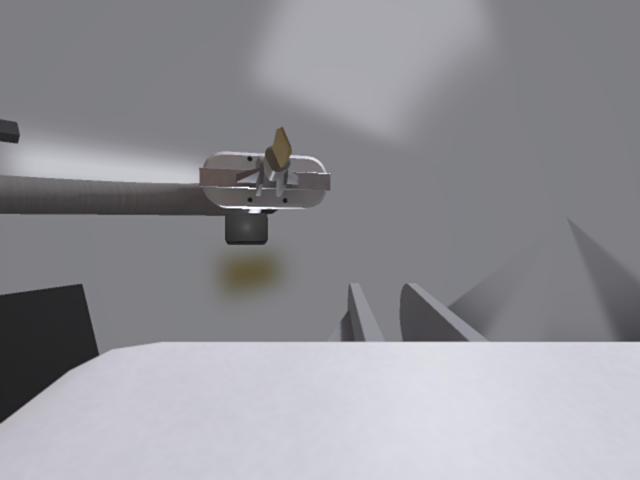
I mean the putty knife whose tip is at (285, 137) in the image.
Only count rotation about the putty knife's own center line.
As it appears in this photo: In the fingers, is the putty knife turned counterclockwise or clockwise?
Counterclockwise
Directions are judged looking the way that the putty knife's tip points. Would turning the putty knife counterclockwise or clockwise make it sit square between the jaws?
Counterclockwise
